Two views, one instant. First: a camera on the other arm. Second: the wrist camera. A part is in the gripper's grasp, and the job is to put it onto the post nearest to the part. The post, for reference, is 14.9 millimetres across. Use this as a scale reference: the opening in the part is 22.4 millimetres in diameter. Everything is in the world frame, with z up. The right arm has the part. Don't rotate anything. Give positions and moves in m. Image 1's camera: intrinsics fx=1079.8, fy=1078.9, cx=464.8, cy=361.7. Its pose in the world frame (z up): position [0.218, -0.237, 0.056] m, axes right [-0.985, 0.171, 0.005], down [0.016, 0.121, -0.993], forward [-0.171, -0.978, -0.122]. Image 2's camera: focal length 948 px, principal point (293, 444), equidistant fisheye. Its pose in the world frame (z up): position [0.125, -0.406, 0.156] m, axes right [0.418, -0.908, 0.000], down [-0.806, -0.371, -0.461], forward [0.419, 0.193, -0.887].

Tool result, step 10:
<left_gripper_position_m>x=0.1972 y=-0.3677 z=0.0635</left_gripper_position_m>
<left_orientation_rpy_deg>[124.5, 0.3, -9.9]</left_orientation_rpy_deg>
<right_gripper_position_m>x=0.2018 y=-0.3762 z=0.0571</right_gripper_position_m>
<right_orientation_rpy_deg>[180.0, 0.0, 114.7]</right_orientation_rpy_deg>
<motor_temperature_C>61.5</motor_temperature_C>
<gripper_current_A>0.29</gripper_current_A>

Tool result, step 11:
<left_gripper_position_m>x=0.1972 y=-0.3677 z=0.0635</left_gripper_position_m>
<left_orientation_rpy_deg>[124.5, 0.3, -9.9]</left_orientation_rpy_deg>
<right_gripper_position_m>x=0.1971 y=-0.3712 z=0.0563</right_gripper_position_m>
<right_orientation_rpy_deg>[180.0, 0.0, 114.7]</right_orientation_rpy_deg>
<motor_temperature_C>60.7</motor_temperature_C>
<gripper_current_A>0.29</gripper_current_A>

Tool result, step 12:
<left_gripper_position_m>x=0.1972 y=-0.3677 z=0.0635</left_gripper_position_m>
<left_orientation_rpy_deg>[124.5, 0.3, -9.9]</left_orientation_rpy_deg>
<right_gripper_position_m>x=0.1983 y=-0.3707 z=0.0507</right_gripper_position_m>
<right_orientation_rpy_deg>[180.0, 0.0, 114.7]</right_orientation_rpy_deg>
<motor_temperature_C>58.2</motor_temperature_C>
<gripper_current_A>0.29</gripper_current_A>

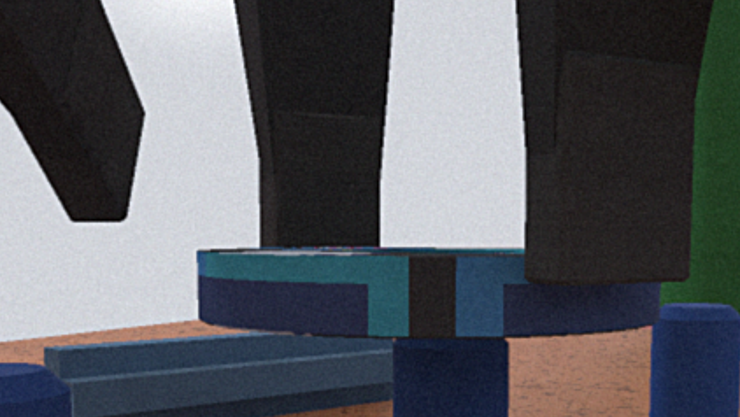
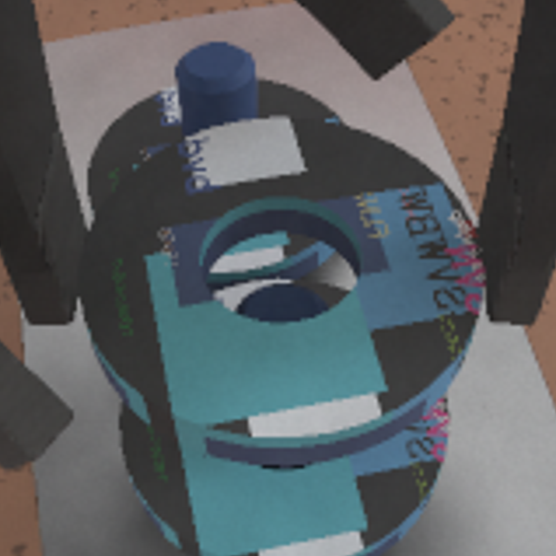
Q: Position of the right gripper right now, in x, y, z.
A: x=0.1983 y=-0.3707 z=0.0507
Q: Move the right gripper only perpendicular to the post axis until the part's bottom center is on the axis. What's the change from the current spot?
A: x=-0.0028 y=-0.0014 z=0.0000
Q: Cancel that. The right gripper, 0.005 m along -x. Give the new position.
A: x=0.1933 y=-0.3707 z=0.0507
